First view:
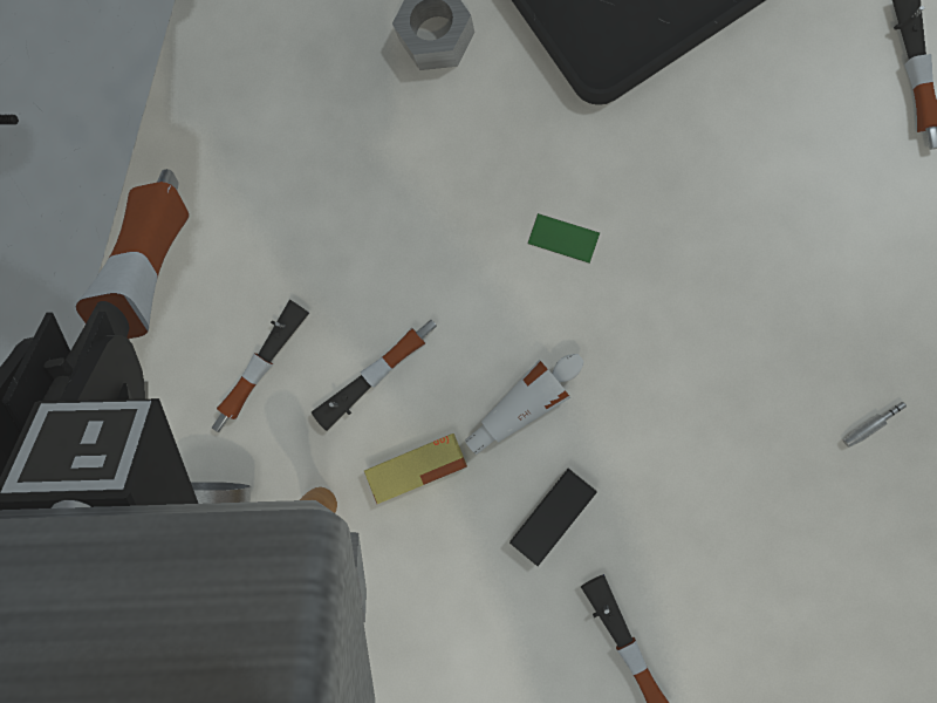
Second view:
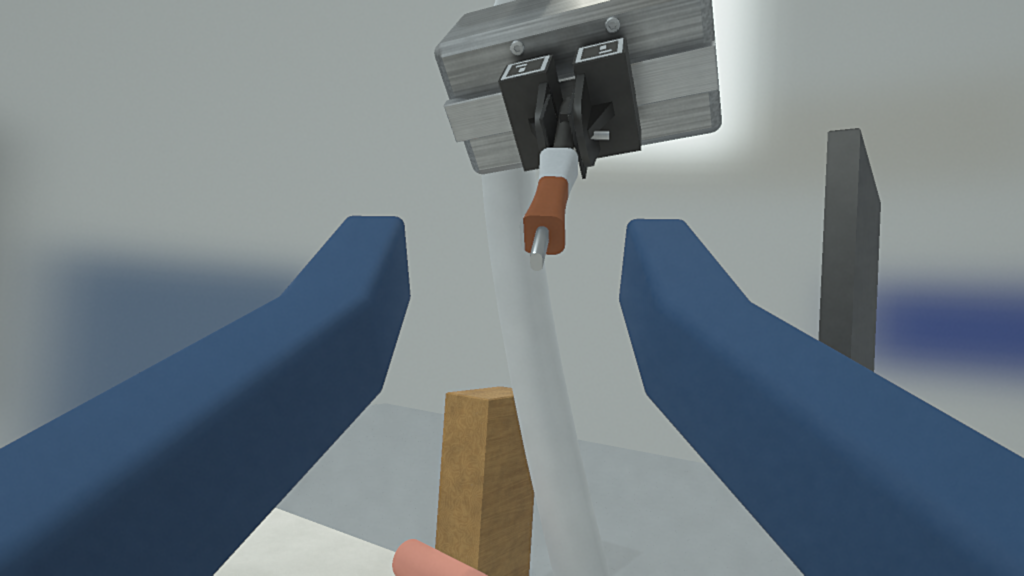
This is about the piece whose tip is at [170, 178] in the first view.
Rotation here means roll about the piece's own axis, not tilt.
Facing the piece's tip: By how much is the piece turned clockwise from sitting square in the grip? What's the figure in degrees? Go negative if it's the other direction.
12

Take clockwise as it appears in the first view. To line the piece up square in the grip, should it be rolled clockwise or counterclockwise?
clockwise

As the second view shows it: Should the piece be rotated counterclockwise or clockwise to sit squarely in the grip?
counterclockwise

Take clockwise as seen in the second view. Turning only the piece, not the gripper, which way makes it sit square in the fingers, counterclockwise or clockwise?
counterclockwise
